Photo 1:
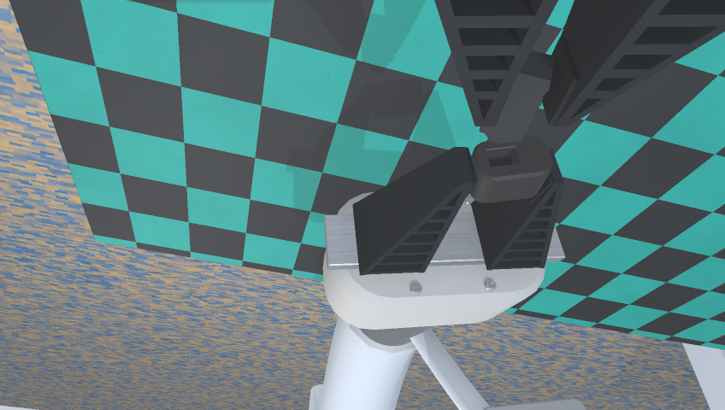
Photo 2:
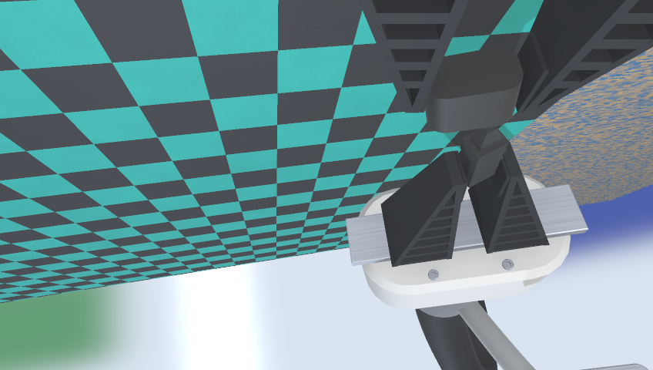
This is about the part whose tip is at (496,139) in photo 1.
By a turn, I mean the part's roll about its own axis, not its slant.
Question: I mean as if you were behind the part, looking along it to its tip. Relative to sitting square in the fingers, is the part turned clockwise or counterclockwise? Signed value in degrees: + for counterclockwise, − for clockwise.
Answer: -19.6

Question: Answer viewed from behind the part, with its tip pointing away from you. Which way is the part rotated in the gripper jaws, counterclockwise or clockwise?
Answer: clockwise
